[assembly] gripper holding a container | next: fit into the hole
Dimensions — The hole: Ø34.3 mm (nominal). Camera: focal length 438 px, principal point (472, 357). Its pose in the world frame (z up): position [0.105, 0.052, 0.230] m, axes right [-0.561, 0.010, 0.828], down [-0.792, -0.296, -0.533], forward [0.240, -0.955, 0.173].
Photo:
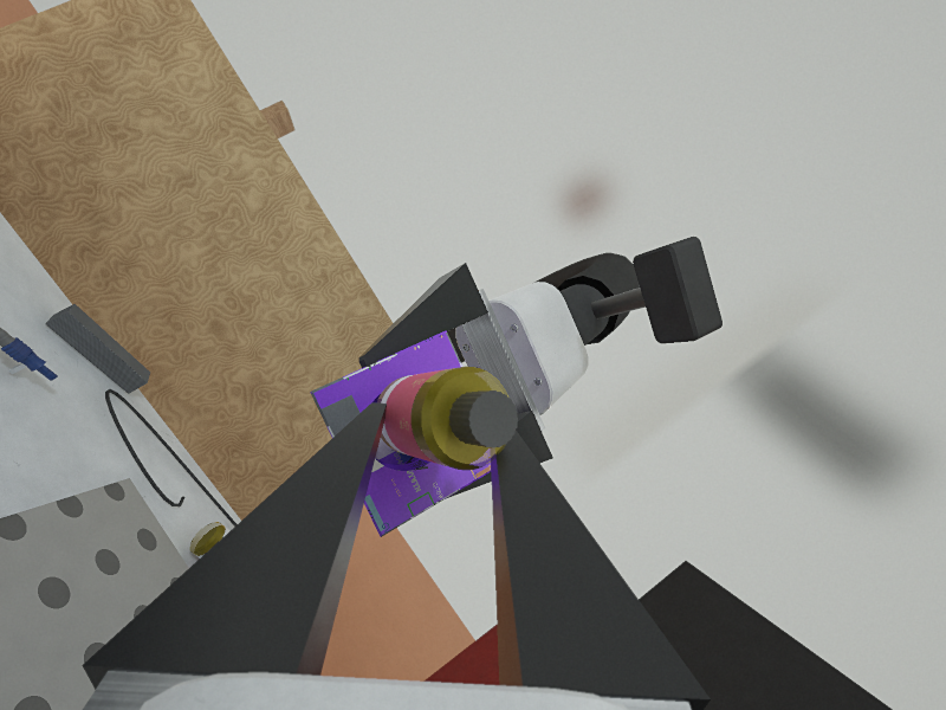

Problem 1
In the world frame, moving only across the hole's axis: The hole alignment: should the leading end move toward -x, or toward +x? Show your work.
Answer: Move to the right ≈ -0.2 mm, along [-0.47, -0.32, 0.82]
Move toward the bottom of the picture ≈ 5.3 mm, along [-0.81, -0.21, -0.55]
x: -0.2 × -0.47 + 5.3 × -0.81 = -4.2 mm
Answer: -x
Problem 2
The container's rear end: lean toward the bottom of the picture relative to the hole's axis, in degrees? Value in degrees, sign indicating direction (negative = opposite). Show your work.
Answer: Leading end at (411, 414)
50 mm back along its center line: (472, 417)
If it were straight, that would be at (447, 422)
The difference has a component of 3.5 px toward the top of the picture
At about 3.59 px/mm, that's 3.5 / 3.59 = 1.0 mm
Its rear end leans asin(1.0 / 50) = 1° that way, so its leading end points toward the bottom of the picture
Answer: -1
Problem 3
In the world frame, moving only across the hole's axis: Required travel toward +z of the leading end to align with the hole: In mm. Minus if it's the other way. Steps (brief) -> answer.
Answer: Move to the right ≈ -0.2 mm, along [-0.47, -0.32, 0.82]
Move toward the bottom of the picture ≈ 5.3 mm, along [-0.81, -0.21, -0.55]
z: -0.2 × 0.82 + 5.3 × -0.55 = -3.1 mm
Answer: -3.1
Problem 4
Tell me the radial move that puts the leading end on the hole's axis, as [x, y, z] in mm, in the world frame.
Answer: [-4.2, -1.1, -3.0]
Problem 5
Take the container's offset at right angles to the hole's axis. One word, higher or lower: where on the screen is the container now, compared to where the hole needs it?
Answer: higher
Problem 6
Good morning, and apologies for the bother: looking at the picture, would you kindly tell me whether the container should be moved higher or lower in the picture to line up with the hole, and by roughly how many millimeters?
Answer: Lower, by 5.3 mm
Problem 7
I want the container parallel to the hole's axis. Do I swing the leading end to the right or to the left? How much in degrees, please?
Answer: right, 9 degrees
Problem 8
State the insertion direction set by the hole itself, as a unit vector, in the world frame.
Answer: [0.35, -0.92, -0.16]
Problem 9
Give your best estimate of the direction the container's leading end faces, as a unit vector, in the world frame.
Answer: [0.40, -0.87, -0.29]
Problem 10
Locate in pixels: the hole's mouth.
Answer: (407, 427)
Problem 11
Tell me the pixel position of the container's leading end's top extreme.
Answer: (411, 381)
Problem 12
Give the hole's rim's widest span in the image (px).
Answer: 88 px
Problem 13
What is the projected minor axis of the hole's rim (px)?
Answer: 84 px
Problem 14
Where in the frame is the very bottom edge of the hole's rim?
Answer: (407, 471)
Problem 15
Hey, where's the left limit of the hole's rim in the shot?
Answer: (363, 428)
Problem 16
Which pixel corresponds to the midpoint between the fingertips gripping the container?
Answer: (438, 413)
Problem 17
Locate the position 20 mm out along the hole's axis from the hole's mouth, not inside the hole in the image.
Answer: (418, 431)
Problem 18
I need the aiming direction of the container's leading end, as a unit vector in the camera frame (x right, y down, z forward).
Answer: [-0.47, 0.09, 0.88]
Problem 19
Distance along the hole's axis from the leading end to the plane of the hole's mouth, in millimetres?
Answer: Hard to tell from nearly end-on: probably 1 to 20 mm. A side view would settle it.
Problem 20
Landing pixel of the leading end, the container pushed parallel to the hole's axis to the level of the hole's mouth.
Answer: (408, 413)
